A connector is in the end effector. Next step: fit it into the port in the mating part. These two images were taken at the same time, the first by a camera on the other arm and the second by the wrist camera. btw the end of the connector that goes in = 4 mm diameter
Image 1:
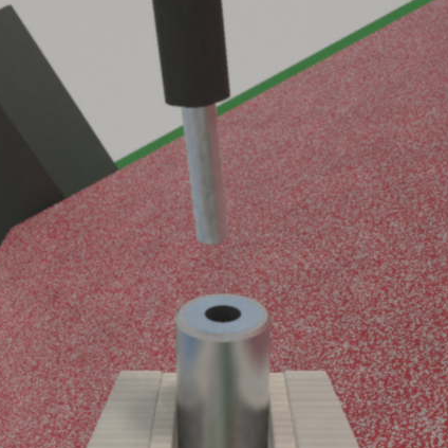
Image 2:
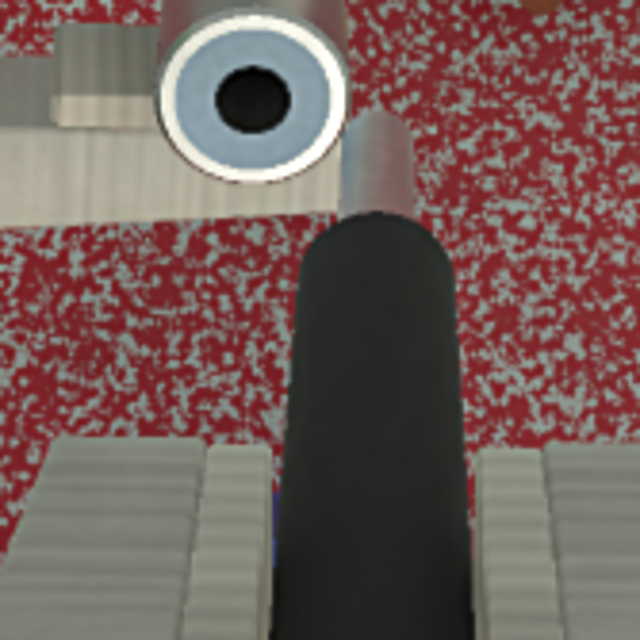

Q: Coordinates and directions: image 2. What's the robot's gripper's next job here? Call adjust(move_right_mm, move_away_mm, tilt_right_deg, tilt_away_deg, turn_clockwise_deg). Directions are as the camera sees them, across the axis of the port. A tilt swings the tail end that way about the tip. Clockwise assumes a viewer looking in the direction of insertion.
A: adjust(-6.8, 0.4, 3, 6, 0)
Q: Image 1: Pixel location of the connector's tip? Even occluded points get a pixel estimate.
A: (213, 241)
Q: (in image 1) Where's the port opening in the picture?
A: (222, 314)
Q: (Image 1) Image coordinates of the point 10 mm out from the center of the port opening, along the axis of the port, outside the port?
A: (222, 234)
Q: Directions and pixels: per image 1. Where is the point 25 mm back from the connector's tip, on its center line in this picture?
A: (190, 36)
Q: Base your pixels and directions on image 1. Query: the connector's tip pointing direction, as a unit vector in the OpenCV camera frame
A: [0.09, 0.93, 0.37]
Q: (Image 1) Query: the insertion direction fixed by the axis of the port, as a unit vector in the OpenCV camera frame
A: [0.00, 0.95, 0.31]
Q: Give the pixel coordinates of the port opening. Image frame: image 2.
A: (252, 100)
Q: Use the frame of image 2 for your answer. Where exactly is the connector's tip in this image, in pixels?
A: (377, 140)
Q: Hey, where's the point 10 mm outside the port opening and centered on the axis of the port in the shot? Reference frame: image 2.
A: (252, 185)
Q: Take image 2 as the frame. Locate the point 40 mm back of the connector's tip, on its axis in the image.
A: (373, 533)
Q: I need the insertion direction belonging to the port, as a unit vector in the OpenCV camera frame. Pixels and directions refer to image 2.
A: [-0.04, -0.33, 0.94]
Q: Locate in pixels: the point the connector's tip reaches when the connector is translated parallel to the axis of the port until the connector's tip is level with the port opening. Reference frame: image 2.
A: (372, 87)
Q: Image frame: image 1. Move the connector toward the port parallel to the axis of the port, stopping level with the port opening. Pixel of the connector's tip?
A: (213, 288)
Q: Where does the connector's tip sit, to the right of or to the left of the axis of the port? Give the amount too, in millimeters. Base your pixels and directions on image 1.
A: Left, 1.1 mm
